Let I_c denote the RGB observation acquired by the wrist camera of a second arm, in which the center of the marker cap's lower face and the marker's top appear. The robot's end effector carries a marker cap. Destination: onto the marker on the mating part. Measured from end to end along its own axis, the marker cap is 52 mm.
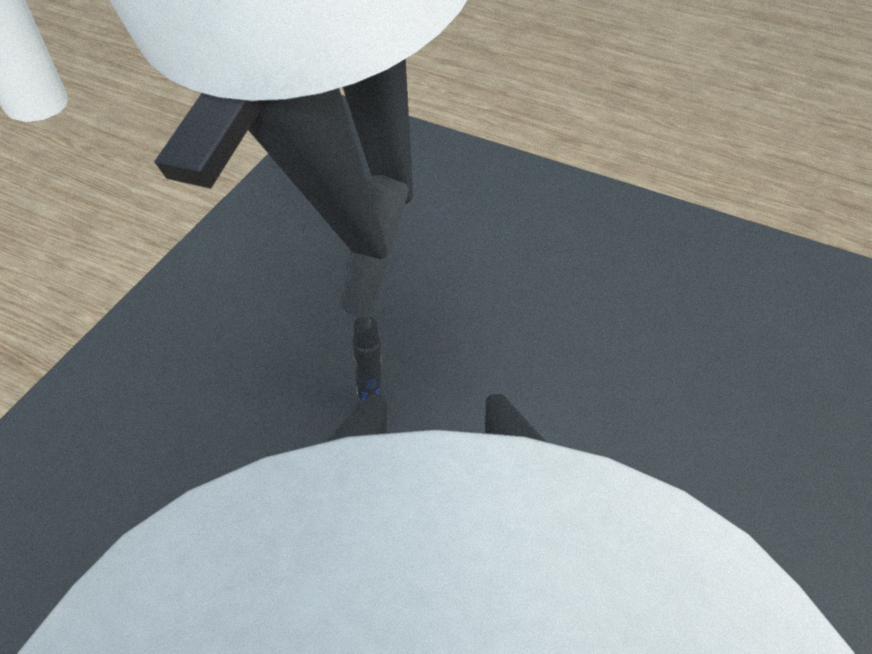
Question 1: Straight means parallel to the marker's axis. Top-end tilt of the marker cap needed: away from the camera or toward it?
The top end needs tilting 13° toward the camera.

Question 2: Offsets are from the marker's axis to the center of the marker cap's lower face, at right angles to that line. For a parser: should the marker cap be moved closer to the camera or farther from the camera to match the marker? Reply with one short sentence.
It should be moved farther from the camera.

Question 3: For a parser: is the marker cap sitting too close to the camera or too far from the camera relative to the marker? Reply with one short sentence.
It is too close to the camera.

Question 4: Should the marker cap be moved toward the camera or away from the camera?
away from the camera

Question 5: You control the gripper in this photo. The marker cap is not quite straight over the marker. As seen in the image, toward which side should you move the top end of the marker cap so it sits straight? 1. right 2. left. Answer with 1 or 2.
2

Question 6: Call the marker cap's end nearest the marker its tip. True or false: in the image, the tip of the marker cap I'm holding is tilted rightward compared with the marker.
False

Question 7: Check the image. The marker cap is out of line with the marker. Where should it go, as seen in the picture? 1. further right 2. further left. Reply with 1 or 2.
1

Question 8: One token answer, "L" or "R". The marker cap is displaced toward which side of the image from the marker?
L

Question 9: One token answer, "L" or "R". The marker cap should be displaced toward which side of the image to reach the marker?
R
